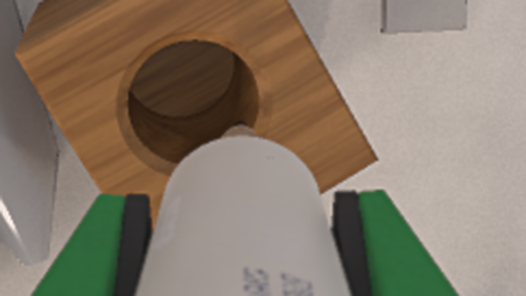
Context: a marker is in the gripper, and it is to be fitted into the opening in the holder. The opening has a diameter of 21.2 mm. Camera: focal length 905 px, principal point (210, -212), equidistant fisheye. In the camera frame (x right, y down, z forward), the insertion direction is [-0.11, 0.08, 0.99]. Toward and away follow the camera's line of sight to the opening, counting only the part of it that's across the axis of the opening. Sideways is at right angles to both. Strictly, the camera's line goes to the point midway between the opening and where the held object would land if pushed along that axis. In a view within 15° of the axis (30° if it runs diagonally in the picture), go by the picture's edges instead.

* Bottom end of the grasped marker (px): (240, 126)
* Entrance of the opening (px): (195, 106)
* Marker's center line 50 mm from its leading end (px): (241, 232)
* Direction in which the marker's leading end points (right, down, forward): [0.03, 0.14, 0.99]
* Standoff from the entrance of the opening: 0.3 mm
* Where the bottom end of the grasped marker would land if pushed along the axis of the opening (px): (240, 126)
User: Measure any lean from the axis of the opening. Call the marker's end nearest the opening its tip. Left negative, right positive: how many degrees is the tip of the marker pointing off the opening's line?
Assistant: 6.3°
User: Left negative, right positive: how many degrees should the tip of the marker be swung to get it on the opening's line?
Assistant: -6.3°
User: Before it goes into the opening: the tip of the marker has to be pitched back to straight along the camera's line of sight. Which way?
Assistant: Toward the lens
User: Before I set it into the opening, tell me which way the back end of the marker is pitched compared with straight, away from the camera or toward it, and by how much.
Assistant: Toward the camera by 6.2°
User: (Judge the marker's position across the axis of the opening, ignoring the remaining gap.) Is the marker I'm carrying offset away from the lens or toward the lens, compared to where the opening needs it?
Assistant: It's offset away from the lens.
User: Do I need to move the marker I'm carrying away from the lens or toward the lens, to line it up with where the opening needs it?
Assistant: I need to move it toward the lens.
